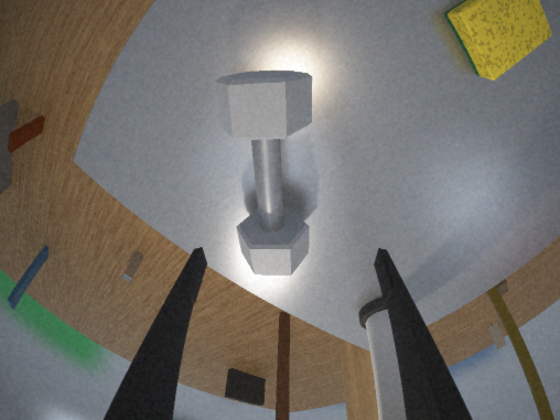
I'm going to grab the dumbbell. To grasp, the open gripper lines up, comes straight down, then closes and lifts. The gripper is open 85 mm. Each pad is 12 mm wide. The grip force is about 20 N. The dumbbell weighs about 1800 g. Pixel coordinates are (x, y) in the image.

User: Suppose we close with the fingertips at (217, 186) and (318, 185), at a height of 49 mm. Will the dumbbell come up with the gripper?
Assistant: No
